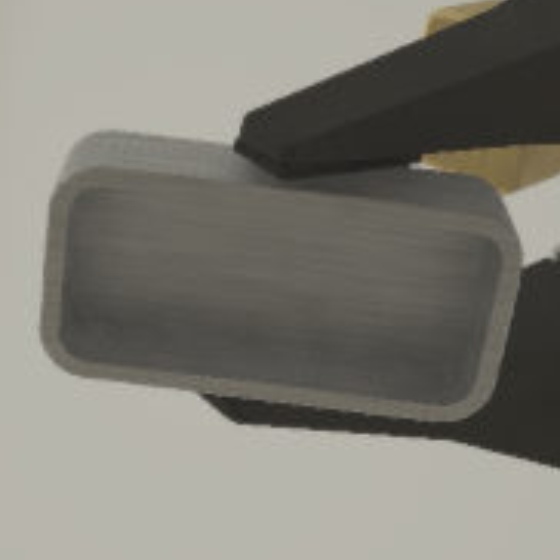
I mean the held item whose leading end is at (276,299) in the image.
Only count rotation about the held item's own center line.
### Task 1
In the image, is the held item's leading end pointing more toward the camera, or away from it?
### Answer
toward
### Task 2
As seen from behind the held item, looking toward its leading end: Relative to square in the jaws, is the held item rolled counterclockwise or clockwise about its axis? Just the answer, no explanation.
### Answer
clockwise
